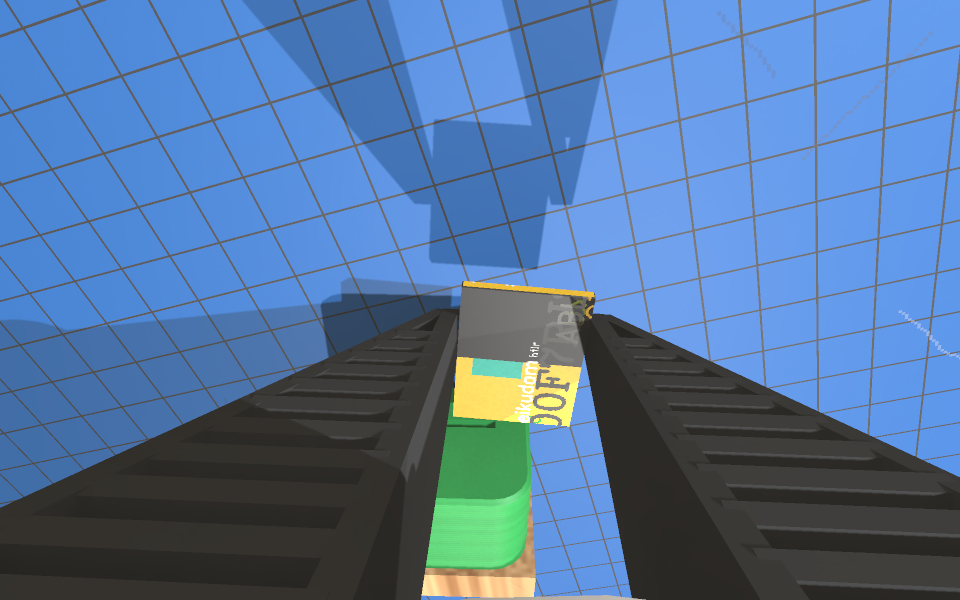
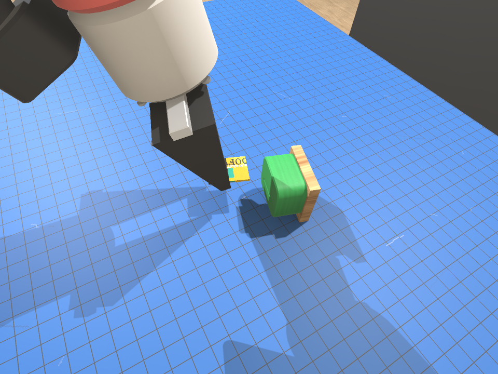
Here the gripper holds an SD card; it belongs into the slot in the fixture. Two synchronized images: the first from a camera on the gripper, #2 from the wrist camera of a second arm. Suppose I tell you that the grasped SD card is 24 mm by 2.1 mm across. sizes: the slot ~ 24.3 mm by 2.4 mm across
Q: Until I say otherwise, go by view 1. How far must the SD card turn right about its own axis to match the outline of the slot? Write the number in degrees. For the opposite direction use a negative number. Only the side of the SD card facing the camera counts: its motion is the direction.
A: 1
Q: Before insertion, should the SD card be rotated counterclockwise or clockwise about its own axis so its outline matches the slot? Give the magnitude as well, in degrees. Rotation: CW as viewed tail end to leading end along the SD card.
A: counterclockwise, 1 degree
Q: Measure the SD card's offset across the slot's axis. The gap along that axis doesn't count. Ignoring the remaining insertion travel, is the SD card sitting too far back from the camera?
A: No.
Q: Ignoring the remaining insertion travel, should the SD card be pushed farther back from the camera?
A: Yes.
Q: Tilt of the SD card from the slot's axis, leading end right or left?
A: left
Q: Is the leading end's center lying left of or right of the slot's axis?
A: right
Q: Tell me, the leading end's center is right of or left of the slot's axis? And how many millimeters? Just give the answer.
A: right, 15 mm
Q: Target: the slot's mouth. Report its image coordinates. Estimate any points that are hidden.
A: (443, 422)
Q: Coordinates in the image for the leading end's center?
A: (510, 418)
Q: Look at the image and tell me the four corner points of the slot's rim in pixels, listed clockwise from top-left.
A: (392, 417), (495, 420), (495, 427), (391, 425)
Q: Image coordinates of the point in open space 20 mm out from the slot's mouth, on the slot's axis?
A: (442, 356)
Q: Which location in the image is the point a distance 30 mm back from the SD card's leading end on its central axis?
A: (527, 298)
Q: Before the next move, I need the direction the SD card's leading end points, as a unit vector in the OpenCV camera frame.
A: [-0.07, 0.83, 0.56]
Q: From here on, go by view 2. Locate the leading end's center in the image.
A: (247, 168)
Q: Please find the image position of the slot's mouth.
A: (267, 189)
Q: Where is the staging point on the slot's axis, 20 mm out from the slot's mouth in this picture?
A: (243, 193)
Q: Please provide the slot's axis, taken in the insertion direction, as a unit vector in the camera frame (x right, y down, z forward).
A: [0.97, -0.14, 0.18]
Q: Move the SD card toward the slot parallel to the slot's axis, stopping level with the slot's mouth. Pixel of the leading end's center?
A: (264, 166)
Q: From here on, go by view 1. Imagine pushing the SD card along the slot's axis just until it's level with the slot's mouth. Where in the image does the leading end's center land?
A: (508, 464)
